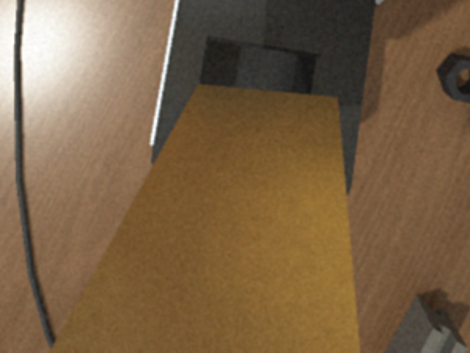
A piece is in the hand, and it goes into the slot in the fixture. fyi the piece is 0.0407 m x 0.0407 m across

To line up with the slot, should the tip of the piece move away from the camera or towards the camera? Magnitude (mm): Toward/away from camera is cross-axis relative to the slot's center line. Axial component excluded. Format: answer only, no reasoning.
2.2 mm away
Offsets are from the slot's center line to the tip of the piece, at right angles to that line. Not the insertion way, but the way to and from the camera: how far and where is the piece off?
2.2 mm too close to the camera
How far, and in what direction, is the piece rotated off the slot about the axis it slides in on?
8 degrees counterclockwise
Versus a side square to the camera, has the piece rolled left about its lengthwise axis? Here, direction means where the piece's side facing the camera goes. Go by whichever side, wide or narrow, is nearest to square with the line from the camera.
Yes
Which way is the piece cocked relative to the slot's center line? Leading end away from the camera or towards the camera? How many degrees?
4° towards
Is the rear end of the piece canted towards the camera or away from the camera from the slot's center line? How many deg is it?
4° away
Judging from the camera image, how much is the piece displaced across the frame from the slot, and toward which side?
1.5 mm toward the left
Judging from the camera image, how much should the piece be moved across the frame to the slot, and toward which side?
1.5 mm toward the right
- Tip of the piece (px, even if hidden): [265, 157]
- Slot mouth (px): [256, 105]
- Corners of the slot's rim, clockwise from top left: [211, 41], [317, 58], [301, 171], [192, 154]
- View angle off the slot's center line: 20°
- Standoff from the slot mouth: 46.5 mm
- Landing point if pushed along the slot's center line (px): [250, 101]
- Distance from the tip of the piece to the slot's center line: 2.7 mm
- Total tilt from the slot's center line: 16°
